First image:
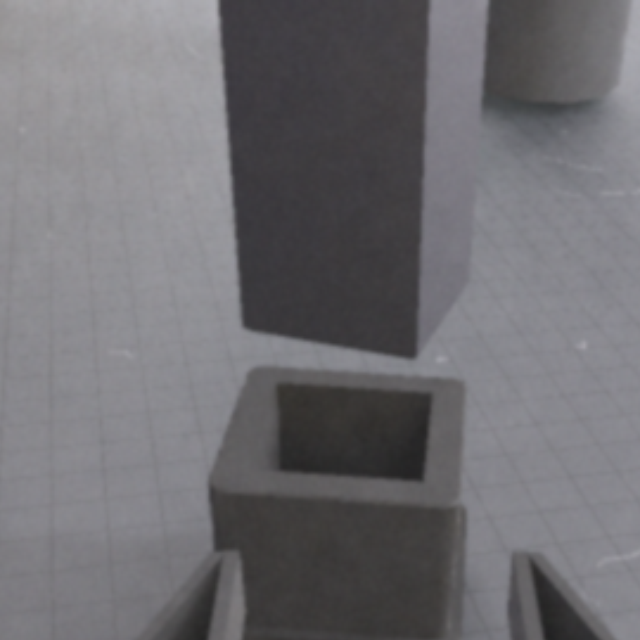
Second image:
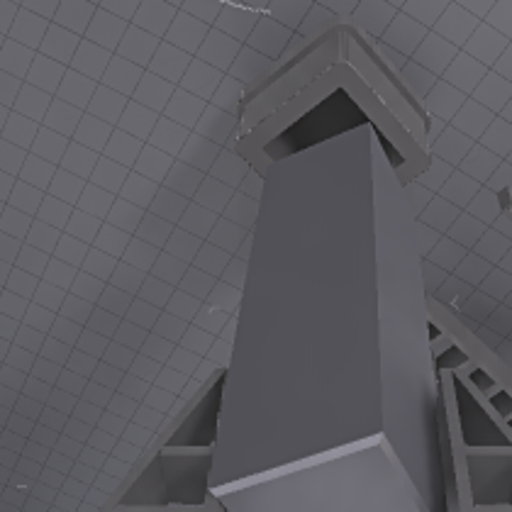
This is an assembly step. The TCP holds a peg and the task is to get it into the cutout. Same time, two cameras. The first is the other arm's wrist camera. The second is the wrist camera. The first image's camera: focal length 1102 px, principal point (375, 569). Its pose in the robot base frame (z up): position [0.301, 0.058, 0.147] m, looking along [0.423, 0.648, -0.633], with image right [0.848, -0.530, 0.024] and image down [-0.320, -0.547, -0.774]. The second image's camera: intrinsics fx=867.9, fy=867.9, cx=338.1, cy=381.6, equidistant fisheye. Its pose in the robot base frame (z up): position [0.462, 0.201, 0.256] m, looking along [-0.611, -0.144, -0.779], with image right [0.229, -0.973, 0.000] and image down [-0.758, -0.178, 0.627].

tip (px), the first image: (360, 309)
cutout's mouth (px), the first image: (345, 429)
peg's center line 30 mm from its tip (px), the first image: (359, 86)
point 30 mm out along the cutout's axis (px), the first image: (347, 242)
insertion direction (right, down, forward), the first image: [-0.02, 0.77, 0.63]
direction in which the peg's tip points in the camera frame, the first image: [-0.01, 0.78, 0.63]
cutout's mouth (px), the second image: (333, 154)
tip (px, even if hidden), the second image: (341, 187)
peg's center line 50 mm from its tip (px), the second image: (339, 311)
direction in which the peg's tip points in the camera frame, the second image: [0.01, -0.63, 0.77]
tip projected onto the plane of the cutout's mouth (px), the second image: (341, 151)
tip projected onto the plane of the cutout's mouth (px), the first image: (358, 432)
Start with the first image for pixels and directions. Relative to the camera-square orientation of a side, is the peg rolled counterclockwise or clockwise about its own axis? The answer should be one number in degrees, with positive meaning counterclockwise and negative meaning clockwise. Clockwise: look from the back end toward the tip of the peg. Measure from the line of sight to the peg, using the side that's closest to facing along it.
-20
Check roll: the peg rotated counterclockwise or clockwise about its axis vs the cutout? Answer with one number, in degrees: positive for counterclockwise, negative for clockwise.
-14
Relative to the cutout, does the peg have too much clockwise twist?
Yes.
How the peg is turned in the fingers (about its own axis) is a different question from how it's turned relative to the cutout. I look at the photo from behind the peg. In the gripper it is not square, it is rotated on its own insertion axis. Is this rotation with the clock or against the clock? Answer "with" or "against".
against
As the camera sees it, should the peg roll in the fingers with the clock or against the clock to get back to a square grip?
with the clock
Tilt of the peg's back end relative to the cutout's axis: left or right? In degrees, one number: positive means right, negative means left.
-1
